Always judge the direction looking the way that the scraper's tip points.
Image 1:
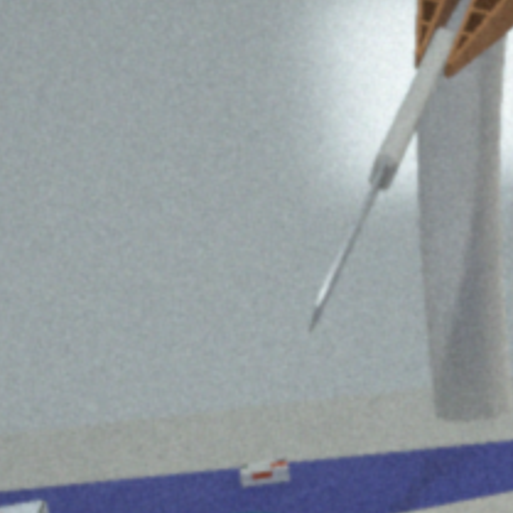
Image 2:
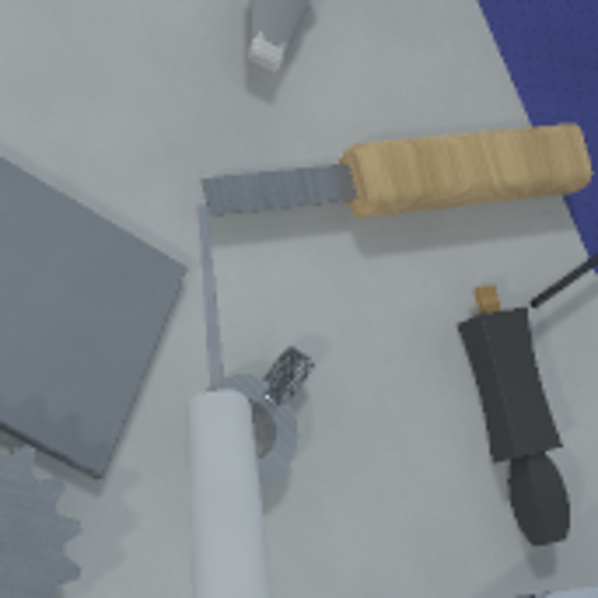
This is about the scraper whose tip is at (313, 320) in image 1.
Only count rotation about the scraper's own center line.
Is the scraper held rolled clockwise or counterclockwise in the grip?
Counterclockwise

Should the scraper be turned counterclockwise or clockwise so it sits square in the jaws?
Clockwise
